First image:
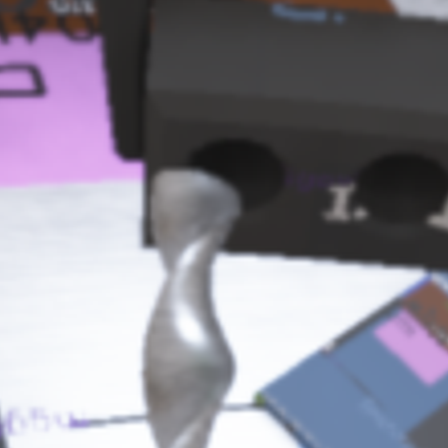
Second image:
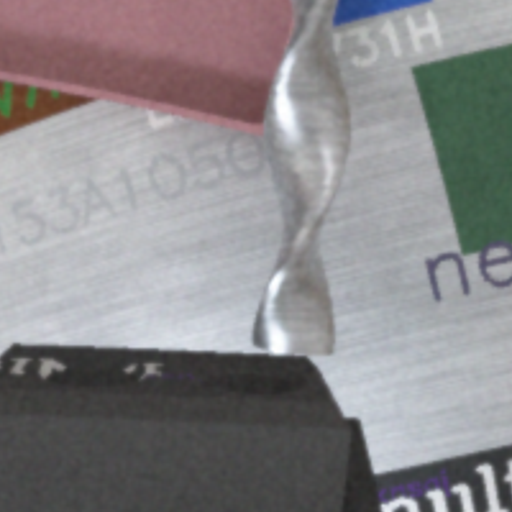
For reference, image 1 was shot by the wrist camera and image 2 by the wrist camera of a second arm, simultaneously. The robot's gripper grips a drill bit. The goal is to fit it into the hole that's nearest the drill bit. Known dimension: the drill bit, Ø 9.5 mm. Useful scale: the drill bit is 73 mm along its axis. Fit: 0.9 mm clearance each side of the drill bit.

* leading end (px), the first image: (196, 188)
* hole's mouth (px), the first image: (235, 182)
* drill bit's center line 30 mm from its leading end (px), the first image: (188, 397)
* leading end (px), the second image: (292, 348)
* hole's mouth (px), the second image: (251, 377)
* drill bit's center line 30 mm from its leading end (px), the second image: (310, 82)
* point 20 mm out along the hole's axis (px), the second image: (262, 207)
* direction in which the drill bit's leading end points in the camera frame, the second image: [-0.03, 0.93, 0.37]
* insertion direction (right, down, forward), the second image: [-0.04, 0.94, 0.34]
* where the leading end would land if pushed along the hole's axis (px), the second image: (289, 385)
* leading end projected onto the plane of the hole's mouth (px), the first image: (198, 161)

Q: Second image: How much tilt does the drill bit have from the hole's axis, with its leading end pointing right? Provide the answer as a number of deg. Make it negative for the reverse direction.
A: 0

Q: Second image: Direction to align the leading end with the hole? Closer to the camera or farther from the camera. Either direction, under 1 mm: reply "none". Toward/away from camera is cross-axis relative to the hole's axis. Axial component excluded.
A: farther

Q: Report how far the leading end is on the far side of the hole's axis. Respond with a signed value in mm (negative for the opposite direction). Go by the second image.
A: -2.2

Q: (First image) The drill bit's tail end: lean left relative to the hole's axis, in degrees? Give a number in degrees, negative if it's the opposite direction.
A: -1
